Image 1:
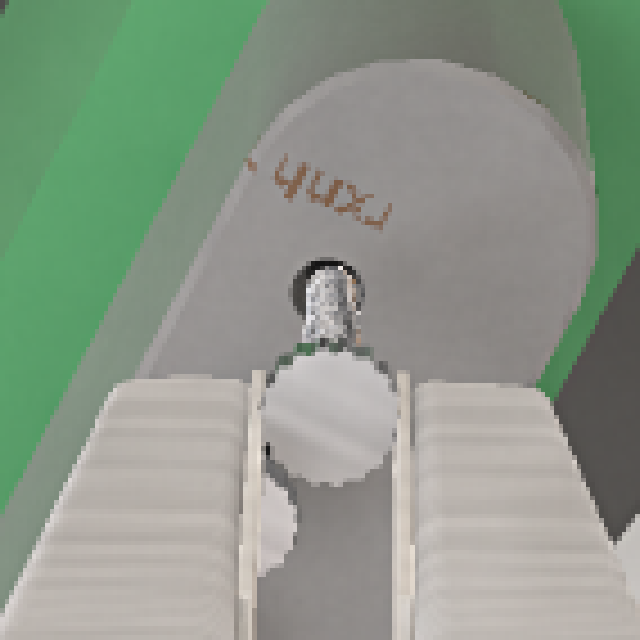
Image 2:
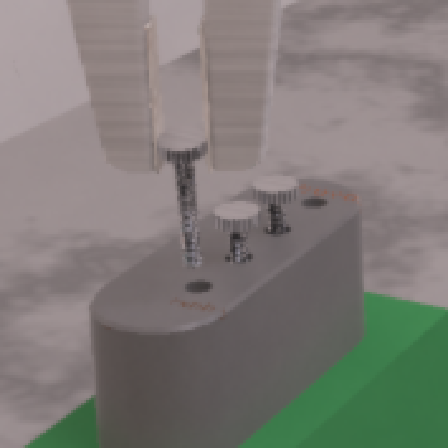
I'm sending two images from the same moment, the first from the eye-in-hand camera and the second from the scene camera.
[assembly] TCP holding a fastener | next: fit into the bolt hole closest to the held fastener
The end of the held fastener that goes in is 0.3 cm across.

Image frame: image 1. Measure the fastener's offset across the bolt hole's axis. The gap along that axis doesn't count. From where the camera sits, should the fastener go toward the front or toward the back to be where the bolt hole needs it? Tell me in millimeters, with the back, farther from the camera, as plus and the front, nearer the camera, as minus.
+2.6 mm
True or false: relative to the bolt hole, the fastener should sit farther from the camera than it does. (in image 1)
True
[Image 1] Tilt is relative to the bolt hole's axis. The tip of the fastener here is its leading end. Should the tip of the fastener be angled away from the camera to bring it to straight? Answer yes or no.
no
